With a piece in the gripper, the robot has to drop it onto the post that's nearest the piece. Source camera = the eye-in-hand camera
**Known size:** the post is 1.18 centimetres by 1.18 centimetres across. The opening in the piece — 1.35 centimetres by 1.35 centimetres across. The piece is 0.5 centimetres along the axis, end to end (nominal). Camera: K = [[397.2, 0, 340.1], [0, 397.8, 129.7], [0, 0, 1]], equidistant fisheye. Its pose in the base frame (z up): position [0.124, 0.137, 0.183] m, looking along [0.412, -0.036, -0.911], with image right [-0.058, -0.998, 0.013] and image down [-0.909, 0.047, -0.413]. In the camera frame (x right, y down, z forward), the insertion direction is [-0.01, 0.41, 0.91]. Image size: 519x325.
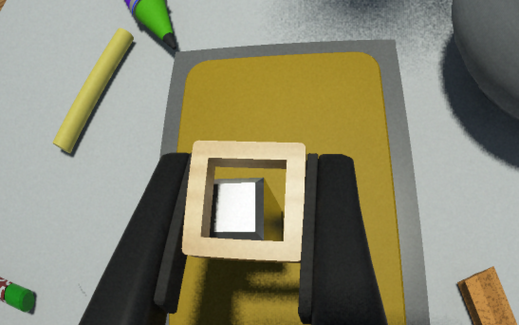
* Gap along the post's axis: 2 mm
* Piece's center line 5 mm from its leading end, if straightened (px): x=242, y=197
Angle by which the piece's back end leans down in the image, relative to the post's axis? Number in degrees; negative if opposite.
1
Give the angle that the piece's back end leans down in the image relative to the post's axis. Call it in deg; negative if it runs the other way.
1
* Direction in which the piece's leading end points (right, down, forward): [-0.05, 0.39, 0.92]
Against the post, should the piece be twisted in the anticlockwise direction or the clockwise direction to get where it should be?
anticlockwise
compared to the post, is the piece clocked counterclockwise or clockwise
clockwise
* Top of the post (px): x=230, y=207
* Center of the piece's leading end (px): x=249, y=205
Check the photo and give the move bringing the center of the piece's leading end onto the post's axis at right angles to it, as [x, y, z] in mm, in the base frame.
[0.2, 3.9, 0.0]
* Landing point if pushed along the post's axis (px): x=251, y=207
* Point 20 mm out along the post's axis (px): x=194, y=171
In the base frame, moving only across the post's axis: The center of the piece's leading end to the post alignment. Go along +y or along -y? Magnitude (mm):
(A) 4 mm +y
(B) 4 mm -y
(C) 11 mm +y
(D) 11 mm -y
A
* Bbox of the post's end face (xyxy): [206, 182, 254, 231]
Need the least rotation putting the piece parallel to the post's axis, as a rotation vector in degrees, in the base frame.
[-2, 2, 0]
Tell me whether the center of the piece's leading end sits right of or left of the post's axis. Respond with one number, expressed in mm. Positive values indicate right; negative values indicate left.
4
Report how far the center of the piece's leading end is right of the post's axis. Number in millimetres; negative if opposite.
4
